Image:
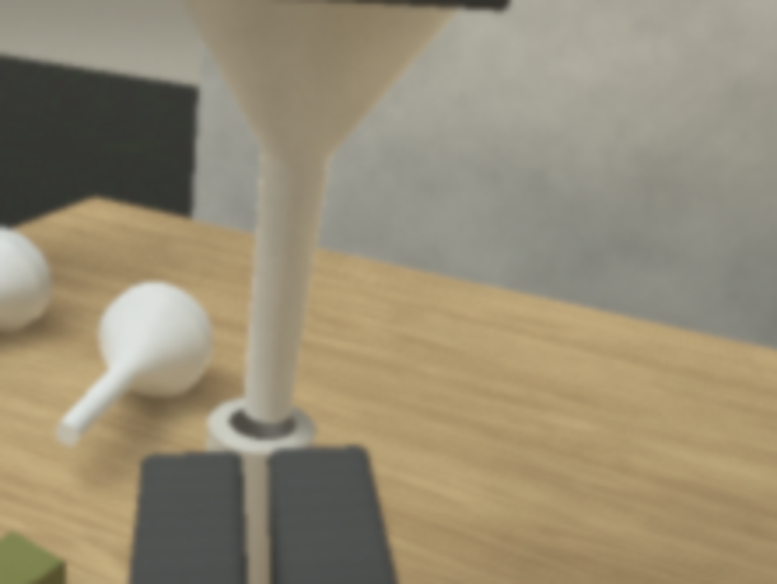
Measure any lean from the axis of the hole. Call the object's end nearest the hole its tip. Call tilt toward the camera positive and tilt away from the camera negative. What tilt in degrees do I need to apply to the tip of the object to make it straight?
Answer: +5°
